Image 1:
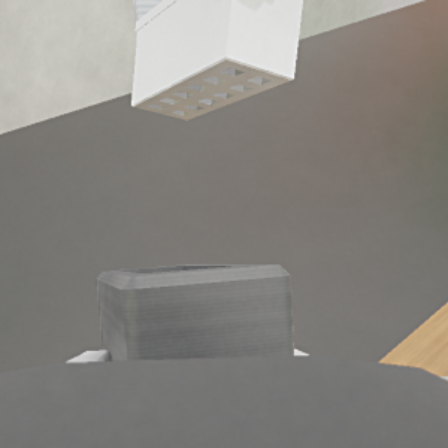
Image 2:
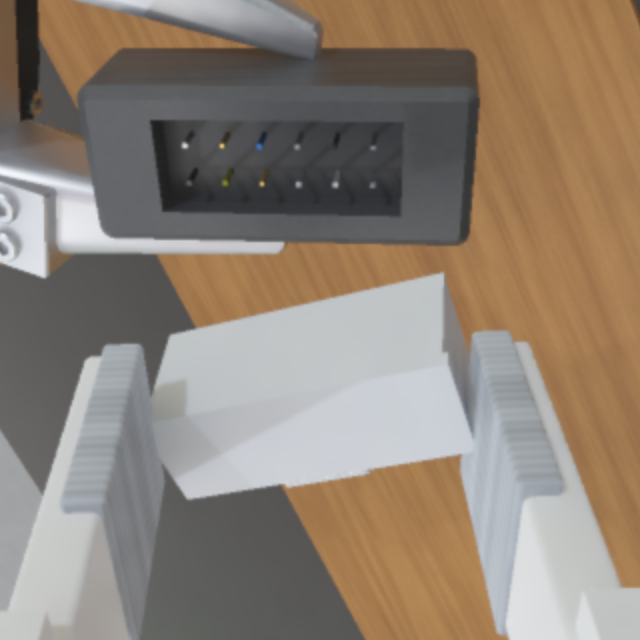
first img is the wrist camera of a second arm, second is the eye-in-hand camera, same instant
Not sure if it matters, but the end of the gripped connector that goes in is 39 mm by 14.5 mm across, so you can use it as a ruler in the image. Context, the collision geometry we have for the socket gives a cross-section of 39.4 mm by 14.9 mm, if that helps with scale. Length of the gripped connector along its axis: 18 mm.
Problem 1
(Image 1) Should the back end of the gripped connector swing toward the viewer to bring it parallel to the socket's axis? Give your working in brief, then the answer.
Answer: Leading end at [203, 95]
10 mm back along its center line: [208, 42]
If it were straight, that would be at [199, 41]
The difference has a component of 0.8 px away from the viewer
At about 1.77 px/mm, that's 0.8 / 1.77 = 0.5 mm
Its back end leans asin(0.5 / 10) = 3° that way, so its leading end points toward the viewer
So: yes
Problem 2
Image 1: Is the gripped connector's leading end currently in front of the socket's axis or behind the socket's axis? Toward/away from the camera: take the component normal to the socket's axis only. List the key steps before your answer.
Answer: Image 1: leading end at [203, 95], socket at [167, 268]
Image 2: leading end at [318, 344], socket at [277, 169]
Let g be the gap along the axis, d the offset away from image 1's camera, and s the offset to the right in image 1
s ≈ 9.4 mm
In image 1 it looks 33.9 mm out along the axis: 1.0 g + 0.02 d = 33.9
In image 2 it looks 13.8 mm across the axis (right is positive): 0.98 d + 0.19 s = 13.8
Solving: g = 33.7 mm, d = 12.3 mm
So: behind
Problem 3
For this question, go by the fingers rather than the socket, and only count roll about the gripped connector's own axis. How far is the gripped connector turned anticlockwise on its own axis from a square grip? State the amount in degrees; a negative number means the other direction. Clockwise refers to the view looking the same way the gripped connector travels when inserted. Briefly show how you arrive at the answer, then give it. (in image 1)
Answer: Across its leading end, its midline runs from [171, 86] to [233, 103]
Square in the fingers, that would run from [167, 89] to [237, 100]
So it's rolled about 18° anticlockwise
So: 18
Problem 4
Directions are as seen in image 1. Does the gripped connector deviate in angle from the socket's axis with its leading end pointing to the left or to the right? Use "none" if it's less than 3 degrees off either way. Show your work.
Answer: Leading end at [203, 95]
10 mm back along its center line: [208, 42]
If it were straight, that would be at [199, 41]
The difference has a component of 8.7 px to the right
At about 5.05 px/mm, that's 8.7 / 5.05 = 1.7 mm
Its back end leans asin(1.7 / 10) = 10° that way, so its leading end points to the left
So: left
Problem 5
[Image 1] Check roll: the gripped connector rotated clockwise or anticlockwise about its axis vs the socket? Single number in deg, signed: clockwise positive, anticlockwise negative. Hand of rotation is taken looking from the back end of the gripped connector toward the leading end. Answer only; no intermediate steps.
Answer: -17
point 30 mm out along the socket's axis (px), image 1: [154, 103]
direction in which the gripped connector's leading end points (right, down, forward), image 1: [-0.10, 0.99, 0.13]
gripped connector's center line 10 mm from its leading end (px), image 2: [311, 394]
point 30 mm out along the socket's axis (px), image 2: [246, 251]
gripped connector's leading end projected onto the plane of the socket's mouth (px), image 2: [340, 240]
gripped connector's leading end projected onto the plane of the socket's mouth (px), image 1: [214, 264]
